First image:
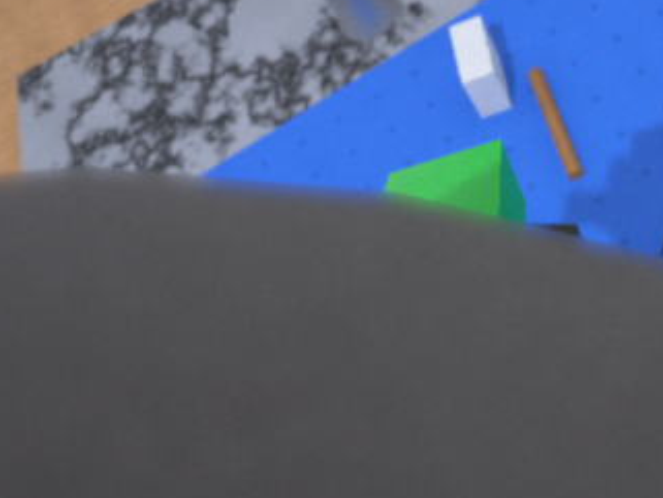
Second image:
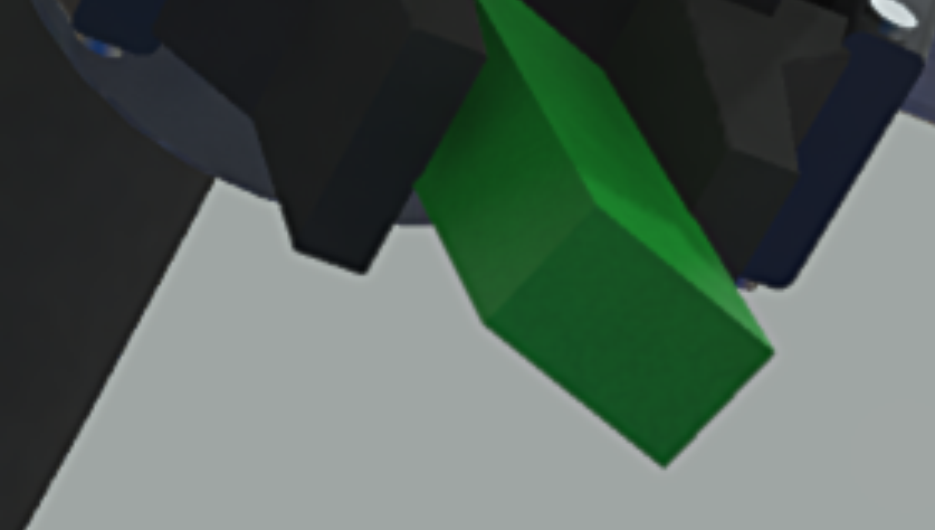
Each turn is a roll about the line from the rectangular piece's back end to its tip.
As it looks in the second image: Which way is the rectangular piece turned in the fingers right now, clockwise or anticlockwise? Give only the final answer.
Clockwise
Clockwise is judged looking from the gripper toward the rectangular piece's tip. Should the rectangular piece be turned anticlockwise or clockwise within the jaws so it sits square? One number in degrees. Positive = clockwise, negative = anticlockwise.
18
